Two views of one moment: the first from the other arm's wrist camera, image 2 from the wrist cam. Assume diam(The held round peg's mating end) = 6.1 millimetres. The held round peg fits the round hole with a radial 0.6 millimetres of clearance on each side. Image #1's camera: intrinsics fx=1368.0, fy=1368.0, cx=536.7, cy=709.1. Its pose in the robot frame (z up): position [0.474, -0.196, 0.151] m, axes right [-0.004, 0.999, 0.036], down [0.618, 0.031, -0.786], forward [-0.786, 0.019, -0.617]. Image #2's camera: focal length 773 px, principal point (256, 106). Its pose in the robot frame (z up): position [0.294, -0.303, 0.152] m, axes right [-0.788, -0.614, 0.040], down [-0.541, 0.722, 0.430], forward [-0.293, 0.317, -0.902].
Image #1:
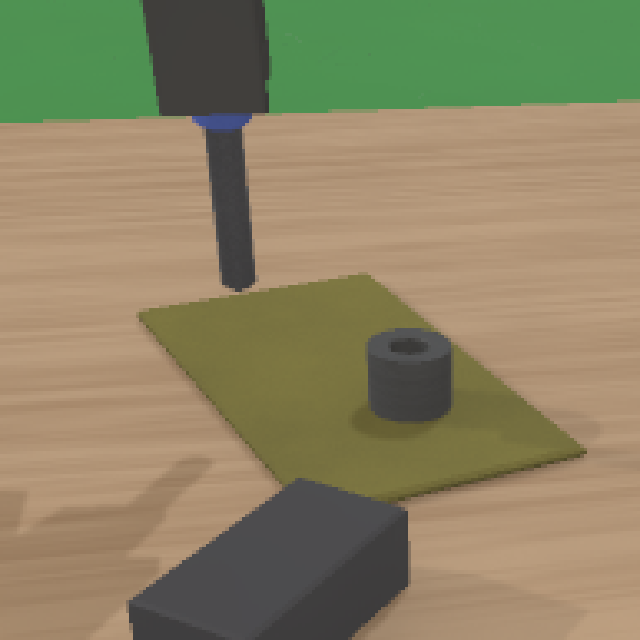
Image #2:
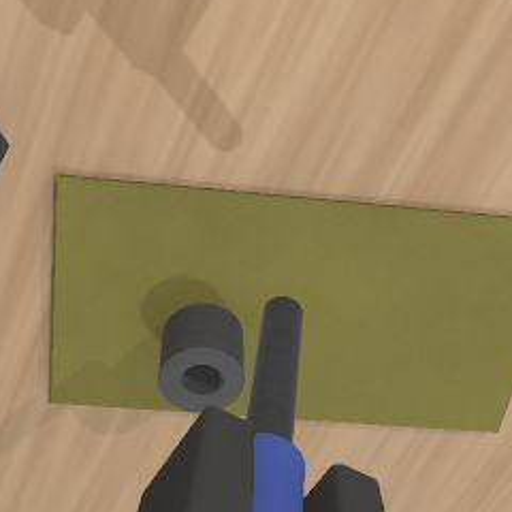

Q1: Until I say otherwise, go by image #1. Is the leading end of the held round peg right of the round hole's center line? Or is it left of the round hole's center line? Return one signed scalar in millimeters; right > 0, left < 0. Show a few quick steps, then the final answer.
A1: Tip at (239, 284), round hole at (409, 345)
Gap along the axis ≈ 12.5 mm
Pushed straight in, it lands at (245, 351)
Its miss has a component of 163.6 px left
Scale that way ≈ 5.52 px/mm
Offset = 163.6 / 5.52 = 29.6 mm
Final answer: -29.6
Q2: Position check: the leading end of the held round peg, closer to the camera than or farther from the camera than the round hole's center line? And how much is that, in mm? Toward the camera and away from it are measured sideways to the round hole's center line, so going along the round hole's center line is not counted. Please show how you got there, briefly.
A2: Image #1: tip at (239, 284), round hole at (409, 345)
Image #2: tip at (283, 310), round hole at (201, 381)
Let g be the gap along the axis, d the offset away from image #1's camera, and s the offset to the right in image #1
s ≈ -29.6 mm
In image #1 it looks 10.3 mm out along the axis: 0.92 g + 0.4 d + 0.02 s = 10.3
In image #2 it looks 12.1 mm across the axis (right is positive): 0.9 d - 0.44 s = 12.1
Solving: g = 12.3 mm, d = -1.0 mm
Final answer: 1.0 mm closer
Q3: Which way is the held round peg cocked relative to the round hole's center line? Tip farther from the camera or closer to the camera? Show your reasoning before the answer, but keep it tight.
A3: If it were straight, the held round peg would be seen about 69° from end-on
It's seen about 60° from end-on
Its back end leans 69 - 60 = 9° closer to the camera, so its tip points farther from the camera
Final answer: Farther
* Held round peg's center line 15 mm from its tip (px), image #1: (230, 203)
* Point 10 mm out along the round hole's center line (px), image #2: (200, 425)
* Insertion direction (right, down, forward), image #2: [-0.04, -0.43, 0.90]
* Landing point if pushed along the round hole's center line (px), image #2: (278, 260)
